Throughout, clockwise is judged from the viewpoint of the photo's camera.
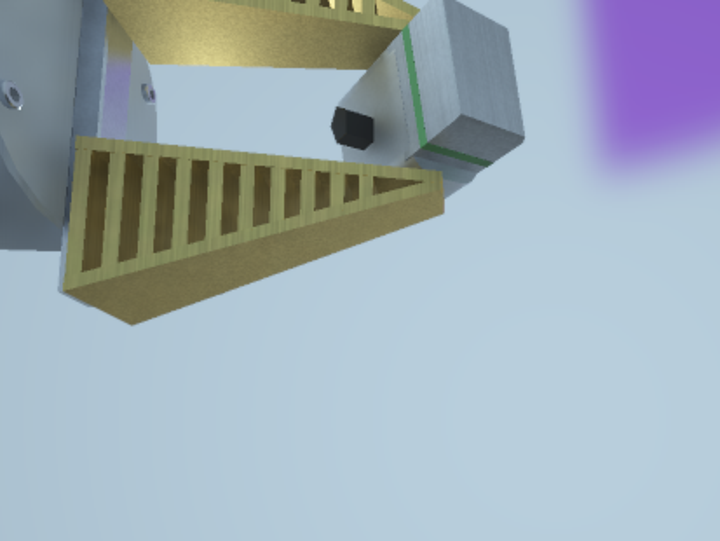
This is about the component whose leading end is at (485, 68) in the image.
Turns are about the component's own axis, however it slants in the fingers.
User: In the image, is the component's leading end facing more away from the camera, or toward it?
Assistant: Toward
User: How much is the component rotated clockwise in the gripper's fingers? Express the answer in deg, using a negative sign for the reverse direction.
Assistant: -10
